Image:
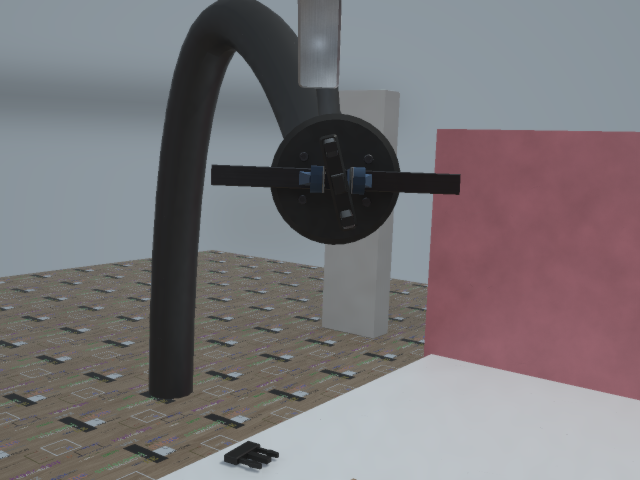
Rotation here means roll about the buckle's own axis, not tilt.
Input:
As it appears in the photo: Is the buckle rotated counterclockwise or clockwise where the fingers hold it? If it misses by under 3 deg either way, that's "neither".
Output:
Counterclockwise
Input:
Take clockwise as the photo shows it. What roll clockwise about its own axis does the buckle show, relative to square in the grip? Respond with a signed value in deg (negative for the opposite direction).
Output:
-15
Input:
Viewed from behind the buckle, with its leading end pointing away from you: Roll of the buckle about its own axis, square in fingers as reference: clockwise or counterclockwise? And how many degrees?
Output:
15 deg clockwise
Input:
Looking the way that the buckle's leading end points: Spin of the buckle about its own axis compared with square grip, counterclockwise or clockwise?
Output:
Clockwise
